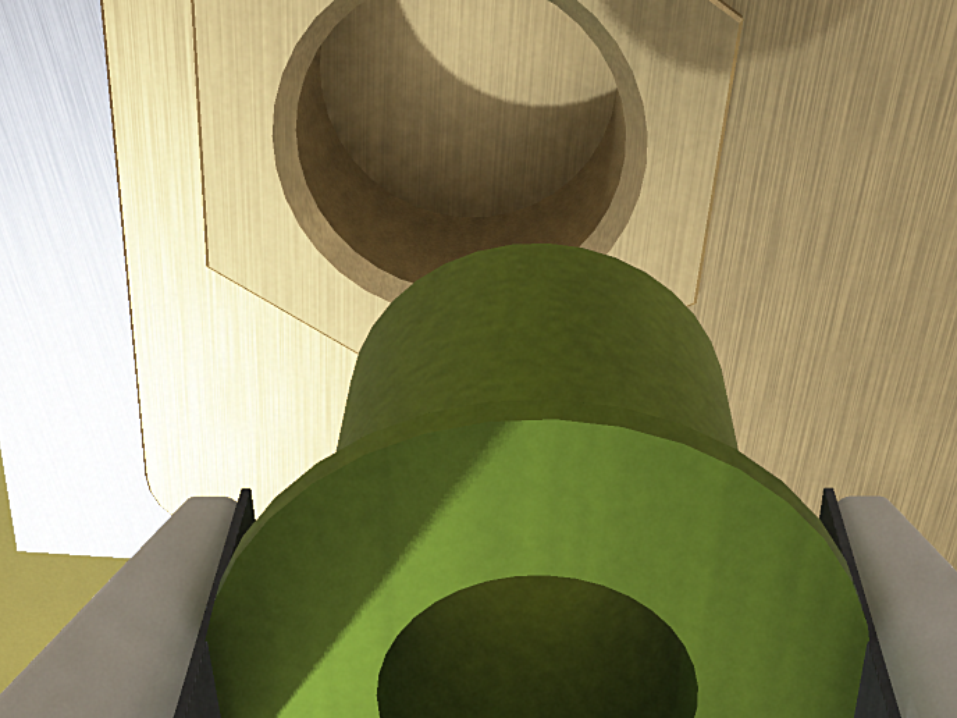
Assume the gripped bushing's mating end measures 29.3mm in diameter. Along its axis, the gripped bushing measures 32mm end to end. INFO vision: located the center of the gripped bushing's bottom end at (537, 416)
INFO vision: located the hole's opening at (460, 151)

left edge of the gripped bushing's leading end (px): (349, 405)
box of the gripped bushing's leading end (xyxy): [350, 244, 725, 564]
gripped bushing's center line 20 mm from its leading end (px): (537, 576)
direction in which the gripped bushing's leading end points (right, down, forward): [0.00, -0.58, 0.81]
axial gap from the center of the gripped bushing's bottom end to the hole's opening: 39 mm
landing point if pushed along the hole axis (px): (537, 209)
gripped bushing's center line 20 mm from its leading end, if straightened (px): (537, 576)

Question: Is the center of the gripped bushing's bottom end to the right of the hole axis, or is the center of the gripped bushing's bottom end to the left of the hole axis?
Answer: right

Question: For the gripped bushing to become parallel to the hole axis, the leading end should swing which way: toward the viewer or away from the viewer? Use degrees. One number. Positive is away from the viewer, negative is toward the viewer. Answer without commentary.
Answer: 0

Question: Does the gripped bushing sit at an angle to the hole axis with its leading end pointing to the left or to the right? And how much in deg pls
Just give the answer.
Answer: 0°

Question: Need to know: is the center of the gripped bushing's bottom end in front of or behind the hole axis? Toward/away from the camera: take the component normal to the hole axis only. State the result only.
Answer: behind

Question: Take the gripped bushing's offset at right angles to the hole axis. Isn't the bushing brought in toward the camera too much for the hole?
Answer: No
